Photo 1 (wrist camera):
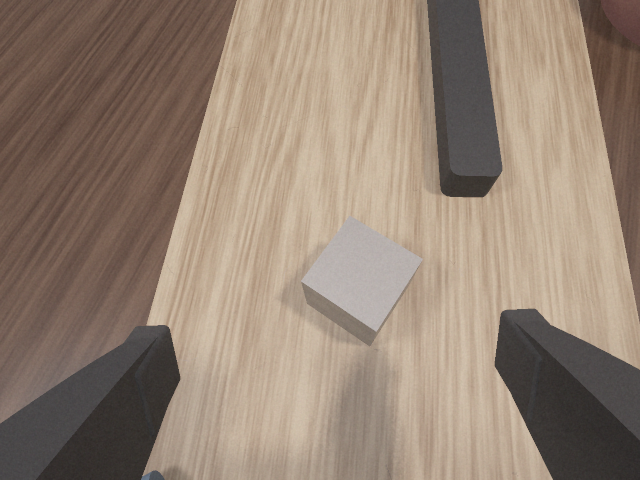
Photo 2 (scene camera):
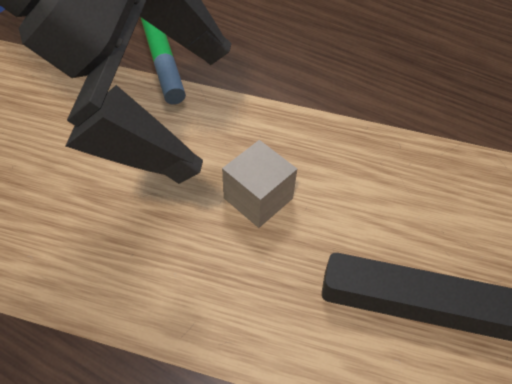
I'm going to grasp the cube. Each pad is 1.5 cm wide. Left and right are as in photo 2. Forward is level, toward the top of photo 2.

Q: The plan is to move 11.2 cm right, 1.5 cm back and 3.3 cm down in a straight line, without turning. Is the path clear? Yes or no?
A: Yes
